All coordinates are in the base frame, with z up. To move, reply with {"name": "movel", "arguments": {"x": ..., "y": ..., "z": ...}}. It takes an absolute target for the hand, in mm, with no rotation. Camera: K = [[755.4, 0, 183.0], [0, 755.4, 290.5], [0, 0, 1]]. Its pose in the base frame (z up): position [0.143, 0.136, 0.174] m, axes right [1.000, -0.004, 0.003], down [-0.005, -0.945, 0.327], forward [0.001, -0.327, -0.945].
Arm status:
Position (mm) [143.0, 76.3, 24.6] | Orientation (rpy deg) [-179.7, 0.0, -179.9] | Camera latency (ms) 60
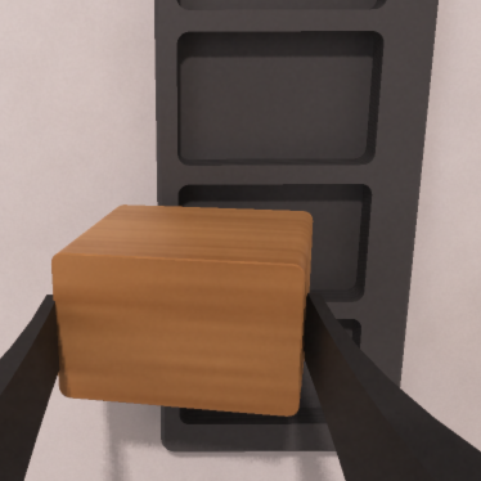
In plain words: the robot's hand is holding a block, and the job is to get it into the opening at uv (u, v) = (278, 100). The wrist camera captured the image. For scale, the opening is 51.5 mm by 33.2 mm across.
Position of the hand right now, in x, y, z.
[143.0, 76.3, 24.6]
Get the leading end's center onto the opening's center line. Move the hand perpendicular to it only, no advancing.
{"name": "movel", "arguments": {"x": 160.2, "y": 117.3, "z": 24.6}}
